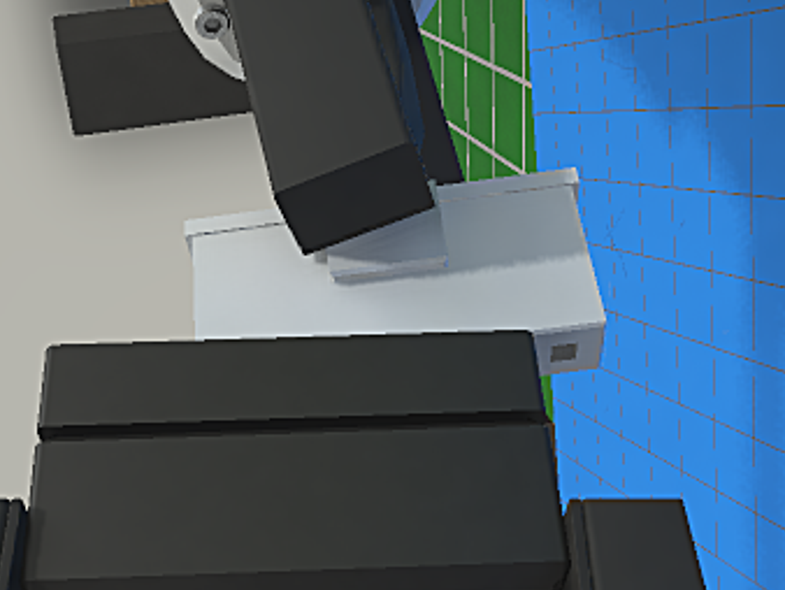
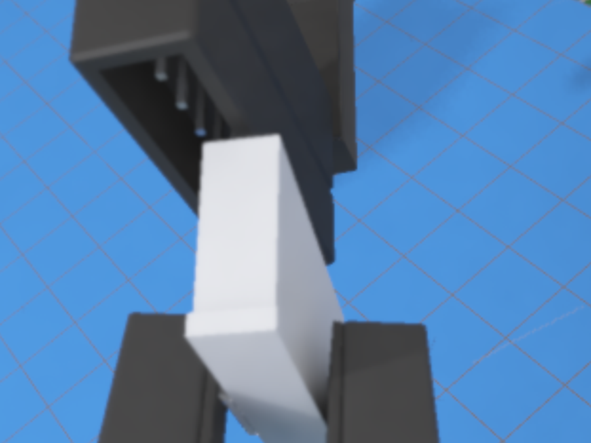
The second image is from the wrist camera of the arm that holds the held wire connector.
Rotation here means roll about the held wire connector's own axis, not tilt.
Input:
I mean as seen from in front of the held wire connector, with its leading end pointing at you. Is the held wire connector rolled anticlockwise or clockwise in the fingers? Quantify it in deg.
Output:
12° clockwise
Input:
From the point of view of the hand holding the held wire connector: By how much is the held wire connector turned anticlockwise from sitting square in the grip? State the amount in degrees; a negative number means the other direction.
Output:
+12
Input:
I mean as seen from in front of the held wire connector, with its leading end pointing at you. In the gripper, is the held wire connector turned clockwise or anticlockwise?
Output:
clockwise
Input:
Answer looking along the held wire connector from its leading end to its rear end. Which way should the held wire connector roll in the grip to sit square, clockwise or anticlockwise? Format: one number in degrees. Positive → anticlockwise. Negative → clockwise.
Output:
+12
